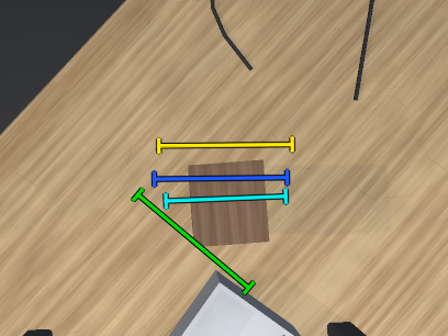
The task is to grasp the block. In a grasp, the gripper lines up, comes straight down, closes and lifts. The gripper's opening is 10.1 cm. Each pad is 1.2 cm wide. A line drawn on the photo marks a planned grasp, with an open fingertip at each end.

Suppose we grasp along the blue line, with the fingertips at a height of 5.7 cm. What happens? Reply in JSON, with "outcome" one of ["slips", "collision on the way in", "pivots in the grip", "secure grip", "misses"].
{"outcome": "secure grip"}
